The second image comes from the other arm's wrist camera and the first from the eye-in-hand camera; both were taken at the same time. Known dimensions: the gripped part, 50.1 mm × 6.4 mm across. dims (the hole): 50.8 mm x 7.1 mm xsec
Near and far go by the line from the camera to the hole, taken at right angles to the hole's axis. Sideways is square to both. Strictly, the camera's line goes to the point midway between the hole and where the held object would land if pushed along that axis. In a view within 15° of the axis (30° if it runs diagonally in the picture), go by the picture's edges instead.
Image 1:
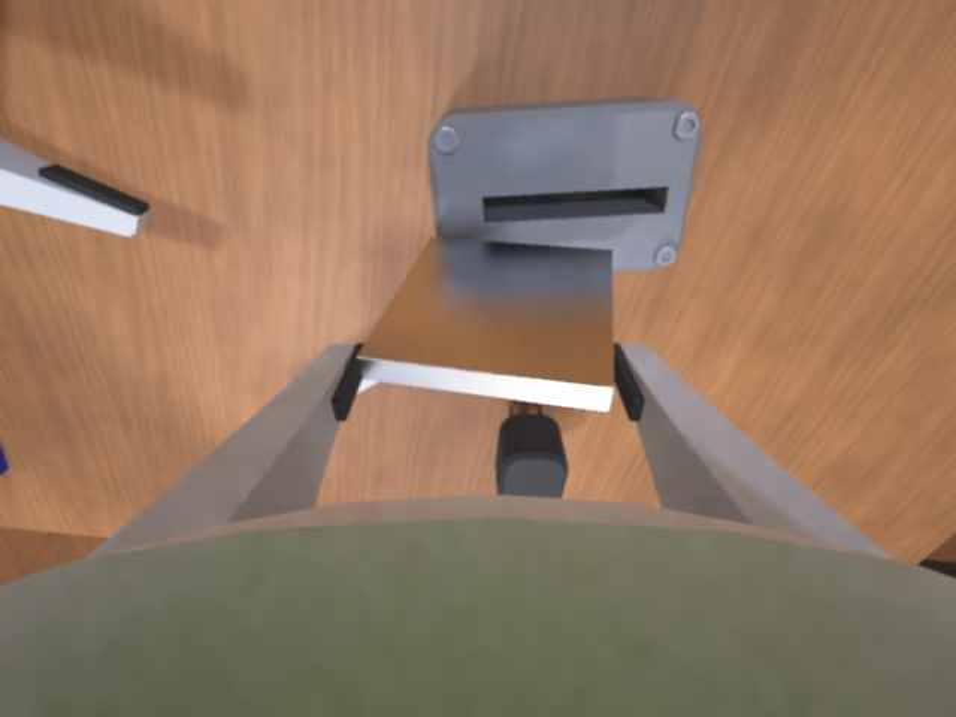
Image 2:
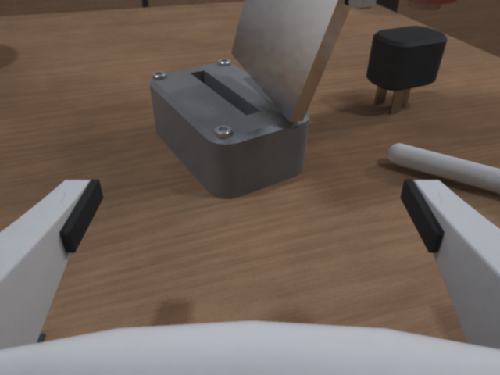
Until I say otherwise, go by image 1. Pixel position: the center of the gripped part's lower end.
[518, 253]
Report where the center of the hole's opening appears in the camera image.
[574, 205]
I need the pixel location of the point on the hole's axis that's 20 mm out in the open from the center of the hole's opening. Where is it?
[590, 226]
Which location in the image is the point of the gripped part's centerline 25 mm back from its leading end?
[502, 305]
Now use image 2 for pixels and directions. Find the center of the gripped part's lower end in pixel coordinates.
[264, 85]
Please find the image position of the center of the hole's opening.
[222, 90]
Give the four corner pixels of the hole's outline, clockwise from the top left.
[190, 72], [203, 69], [261, 110], [246, 115]
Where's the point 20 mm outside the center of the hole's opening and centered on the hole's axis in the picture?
[221, 43]
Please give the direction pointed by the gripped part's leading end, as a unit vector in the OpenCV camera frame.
[-0.26, 0.71, 0.66]
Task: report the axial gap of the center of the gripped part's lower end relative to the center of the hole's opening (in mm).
6.0
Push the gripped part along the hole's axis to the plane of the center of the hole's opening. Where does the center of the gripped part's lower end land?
[263, 98]
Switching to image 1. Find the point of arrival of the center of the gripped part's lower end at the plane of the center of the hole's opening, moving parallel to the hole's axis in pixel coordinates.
[516, 246]
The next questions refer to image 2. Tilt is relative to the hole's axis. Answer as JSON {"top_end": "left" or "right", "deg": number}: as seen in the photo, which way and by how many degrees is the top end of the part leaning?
{"top_end": "right", "deg": 14}
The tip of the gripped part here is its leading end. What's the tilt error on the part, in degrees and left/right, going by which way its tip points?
14° left
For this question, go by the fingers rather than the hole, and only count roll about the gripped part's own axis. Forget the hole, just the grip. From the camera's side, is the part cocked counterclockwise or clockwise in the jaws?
counterclockwise
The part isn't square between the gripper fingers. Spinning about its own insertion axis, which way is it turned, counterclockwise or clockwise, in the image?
counterclockwise
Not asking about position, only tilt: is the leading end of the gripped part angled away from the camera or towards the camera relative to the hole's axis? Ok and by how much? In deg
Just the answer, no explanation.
7 degrees away
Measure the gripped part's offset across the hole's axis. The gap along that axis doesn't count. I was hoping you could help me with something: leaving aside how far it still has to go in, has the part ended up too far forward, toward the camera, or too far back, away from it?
forward
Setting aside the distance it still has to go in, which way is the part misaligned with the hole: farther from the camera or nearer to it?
Nearer
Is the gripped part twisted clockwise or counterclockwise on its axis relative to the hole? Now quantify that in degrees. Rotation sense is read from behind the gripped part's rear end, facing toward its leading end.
2 degrees clockwise
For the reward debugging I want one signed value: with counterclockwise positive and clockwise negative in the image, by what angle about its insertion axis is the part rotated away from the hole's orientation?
-2°
